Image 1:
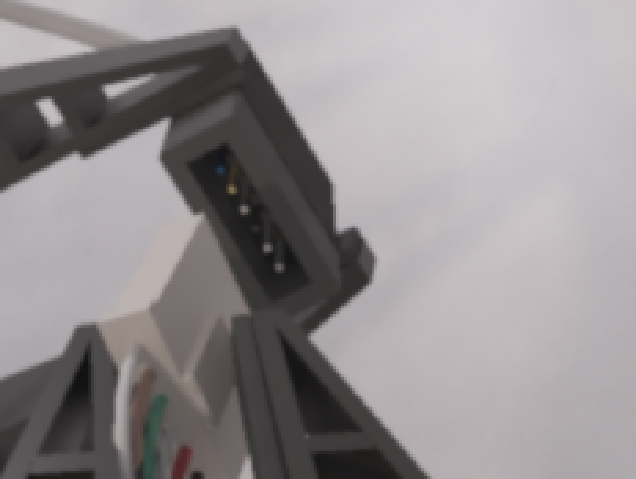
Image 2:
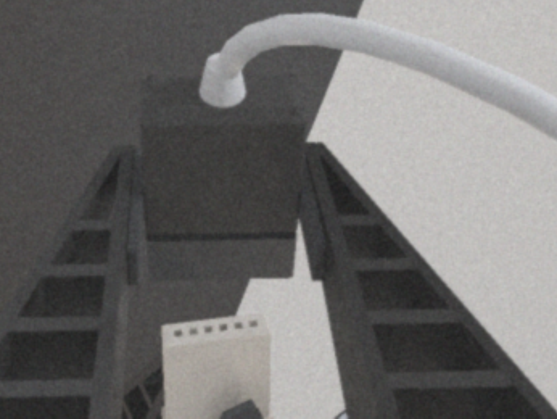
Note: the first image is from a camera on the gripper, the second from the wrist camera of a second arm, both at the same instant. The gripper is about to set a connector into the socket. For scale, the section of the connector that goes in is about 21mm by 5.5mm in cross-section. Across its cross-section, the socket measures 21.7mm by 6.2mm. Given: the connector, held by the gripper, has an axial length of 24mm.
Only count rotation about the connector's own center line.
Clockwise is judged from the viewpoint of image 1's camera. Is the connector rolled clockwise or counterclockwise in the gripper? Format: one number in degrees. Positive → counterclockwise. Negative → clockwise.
+22
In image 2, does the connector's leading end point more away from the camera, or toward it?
toward
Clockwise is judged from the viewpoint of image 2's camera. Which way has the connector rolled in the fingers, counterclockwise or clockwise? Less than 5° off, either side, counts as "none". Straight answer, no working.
clockwise
